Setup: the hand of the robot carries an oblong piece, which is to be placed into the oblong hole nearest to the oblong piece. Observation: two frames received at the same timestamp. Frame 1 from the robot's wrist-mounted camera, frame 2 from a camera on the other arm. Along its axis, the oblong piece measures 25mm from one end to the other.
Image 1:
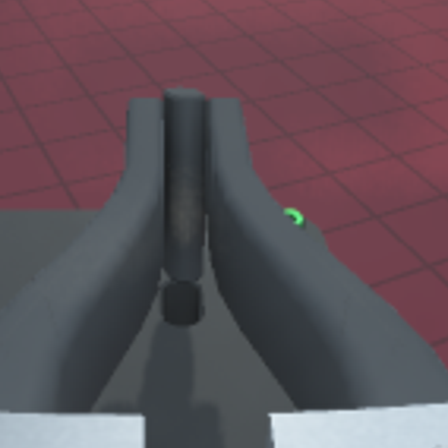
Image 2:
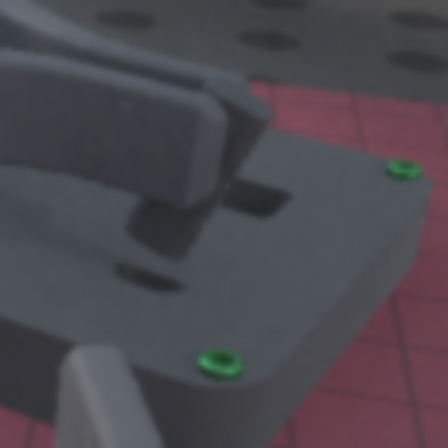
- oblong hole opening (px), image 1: (181, 301)
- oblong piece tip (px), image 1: (181, 272)
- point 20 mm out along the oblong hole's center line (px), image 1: (184, 181)
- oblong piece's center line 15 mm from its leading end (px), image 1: (183, 164)
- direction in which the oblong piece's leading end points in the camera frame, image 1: [-0.01, 1.00, 0.10]
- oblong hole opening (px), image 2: (148, 278)
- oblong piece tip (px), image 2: (153, 242)
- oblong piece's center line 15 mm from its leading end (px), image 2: (205, 156)
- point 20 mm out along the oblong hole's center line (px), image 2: (171, 142)
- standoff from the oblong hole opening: 5 mm
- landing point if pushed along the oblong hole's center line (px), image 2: (147, 277)
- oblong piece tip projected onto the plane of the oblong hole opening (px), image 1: (181, 302)
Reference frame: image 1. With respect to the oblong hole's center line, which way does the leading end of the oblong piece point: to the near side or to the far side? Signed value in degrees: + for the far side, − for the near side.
-20
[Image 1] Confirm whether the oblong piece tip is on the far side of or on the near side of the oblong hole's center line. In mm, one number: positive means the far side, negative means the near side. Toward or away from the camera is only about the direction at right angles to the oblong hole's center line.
0
